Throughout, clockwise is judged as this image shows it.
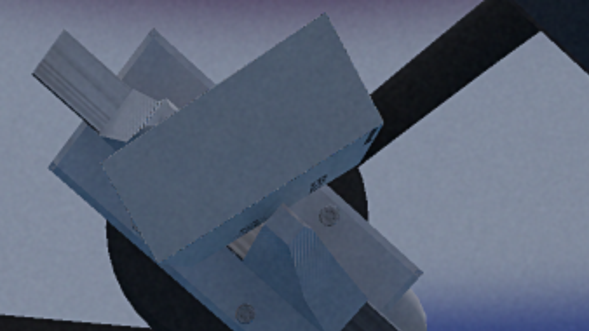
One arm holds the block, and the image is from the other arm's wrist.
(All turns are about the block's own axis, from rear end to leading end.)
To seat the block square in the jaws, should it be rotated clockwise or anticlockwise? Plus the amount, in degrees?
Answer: anticlockwise, 18.9 deg
